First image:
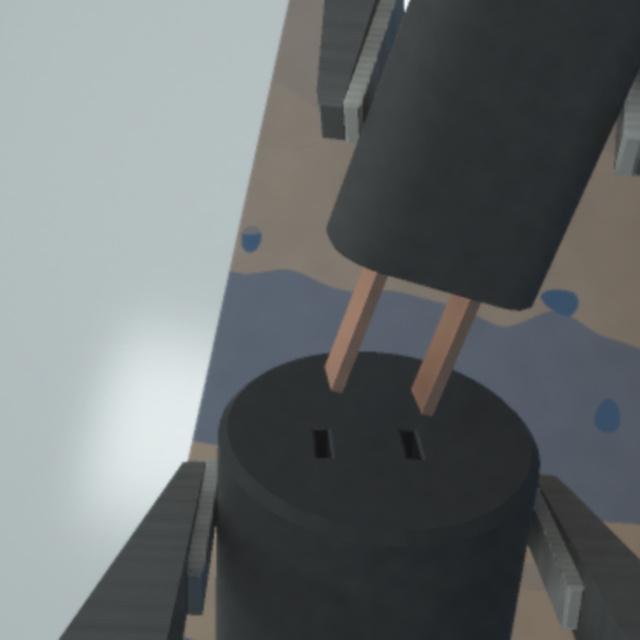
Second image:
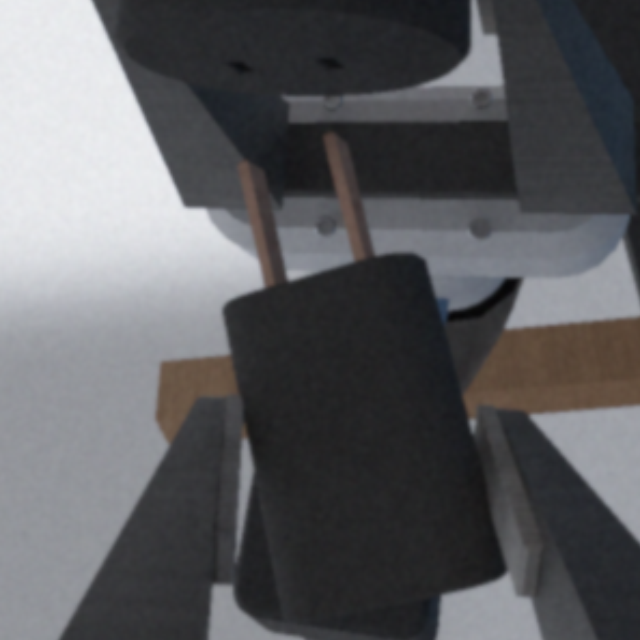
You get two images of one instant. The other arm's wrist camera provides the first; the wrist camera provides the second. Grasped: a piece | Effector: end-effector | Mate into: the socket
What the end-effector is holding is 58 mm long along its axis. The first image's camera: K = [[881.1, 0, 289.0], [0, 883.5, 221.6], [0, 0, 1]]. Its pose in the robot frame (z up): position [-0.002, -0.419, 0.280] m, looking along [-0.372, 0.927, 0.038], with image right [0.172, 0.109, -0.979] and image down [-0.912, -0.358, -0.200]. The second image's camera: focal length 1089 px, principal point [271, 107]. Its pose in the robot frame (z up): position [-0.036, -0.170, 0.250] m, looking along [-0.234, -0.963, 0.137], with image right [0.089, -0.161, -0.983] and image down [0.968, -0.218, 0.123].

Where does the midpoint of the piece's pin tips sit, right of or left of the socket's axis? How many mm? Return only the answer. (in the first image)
right, 0.7 mm

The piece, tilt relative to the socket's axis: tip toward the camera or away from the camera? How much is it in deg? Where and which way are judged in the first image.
toward, 6°

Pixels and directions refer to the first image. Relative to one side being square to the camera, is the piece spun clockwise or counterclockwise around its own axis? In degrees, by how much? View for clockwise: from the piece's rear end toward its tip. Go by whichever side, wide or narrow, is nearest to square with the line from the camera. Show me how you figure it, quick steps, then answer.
Across its tip, its midline runs from [327, 380] to [425, 406]
Square to the camera, that would run from [327, 372] to [426, 415]
So it's rolled about 21° counterclockwise
Answer: counterclockwise, 21°

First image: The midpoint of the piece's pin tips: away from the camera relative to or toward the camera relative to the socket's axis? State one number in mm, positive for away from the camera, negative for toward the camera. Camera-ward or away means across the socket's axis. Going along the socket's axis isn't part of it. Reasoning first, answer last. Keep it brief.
The first image: tip at [376, 393], socket at [367, 442]
The second image: tip at [292, 151], socket at [285, 67]
Let g be the gap along the axis, d the offset away from the first image's camera, and s the offset to the right in the first image
s ≈ 0.7 mm
In the first image it looks 6.4 mm out along the axis: 0.82 g + 0.57 d = 6.4
In the second image it looks 11.6 mm out along the axis: 0.97 g - 0.25 d - 0.03 s = 11.6
Solving: g = 10.9 mm, d = -4.4 mm
Answer: -4.4

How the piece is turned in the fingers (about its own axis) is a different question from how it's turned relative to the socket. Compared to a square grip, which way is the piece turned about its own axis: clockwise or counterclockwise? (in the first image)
counterclockwise
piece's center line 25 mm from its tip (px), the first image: [445, 223]
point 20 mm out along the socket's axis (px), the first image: [378, 317]
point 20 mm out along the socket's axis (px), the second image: [280, 212]
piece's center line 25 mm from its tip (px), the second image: [333, 328]
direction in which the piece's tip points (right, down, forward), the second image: [-0.21, -0.92, 0.34]
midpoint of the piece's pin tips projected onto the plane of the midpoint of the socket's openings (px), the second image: [294, 75]
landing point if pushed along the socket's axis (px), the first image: [370, 461]

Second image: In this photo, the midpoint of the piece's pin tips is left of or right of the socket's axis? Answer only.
right

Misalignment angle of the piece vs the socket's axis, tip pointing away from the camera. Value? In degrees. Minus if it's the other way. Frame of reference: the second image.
8

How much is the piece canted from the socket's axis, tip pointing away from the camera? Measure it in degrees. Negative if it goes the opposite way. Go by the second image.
8
